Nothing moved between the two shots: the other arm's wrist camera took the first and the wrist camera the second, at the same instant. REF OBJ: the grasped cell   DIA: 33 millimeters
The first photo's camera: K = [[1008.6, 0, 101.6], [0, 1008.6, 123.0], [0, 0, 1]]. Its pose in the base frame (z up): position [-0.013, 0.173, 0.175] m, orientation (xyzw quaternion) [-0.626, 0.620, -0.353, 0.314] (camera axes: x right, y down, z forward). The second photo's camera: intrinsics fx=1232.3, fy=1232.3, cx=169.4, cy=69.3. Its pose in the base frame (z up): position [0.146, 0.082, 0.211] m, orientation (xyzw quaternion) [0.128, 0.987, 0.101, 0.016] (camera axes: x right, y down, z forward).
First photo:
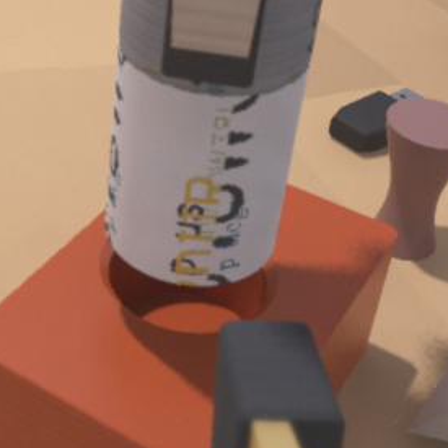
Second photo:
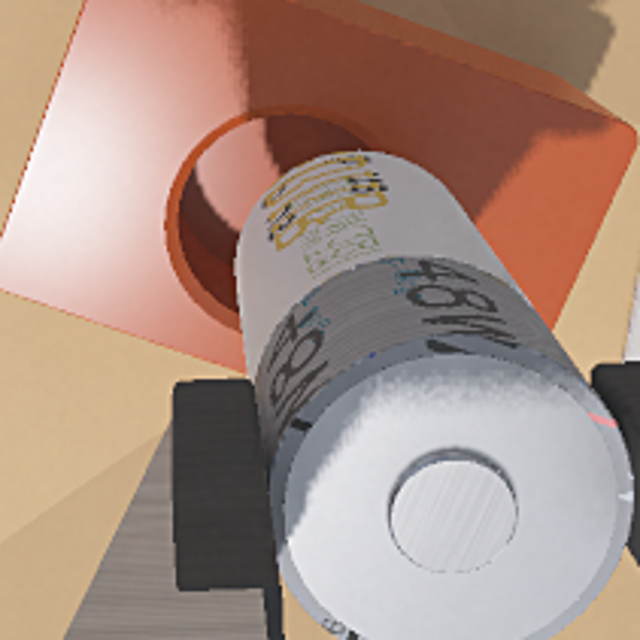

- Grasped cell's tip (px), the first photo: (189, 229)
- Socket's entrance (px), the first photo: (188, 267)
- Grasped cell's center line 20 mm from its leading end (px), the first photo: (200, 144)
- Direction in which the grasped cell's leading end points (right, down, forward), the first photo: [-0.05, 0.83, 0.55]
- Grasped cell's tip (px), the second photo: (354, 265)
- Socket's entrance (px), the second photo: (288, 225)
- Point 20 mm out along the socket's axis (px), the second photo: (301, 273)
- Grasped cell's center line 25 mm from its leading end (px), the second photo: (384, 341)
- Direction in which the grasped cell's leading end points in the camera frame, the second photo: [0.01, -0.20, 0.98]
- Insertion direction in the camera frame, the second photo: [0.01, -0.20, 0.98]
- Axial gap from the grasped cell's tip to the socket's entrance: 16.5 mm
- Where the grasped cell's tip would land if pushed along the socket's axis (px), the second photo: (339, 226)
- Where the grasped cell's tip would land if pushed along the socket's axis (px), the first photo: (181, 291)
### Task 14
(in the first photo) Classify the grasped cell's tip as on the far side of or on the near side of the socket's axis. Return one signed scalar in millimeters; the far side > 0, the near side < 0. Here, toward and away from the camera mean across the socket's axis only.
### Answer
-7.6
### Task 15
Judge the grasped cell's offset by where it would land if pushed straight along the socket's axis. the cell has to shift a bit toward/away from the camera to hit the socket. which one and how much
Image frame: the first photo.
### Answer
away, 7.6 mm
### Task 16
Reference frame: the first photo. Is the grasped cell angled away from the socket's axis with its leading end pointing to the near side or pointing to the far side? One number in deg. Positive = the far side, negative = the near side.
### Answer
0
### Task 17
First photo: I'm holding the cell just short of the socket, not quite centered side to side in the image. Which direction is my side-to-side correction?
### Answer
Rightward.
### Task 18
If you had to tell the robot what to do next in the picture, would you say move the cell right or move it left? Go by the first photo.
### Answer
I'd say move it right.
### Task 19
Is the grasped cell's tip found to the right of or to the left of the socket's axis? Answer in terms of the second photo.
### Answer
Right
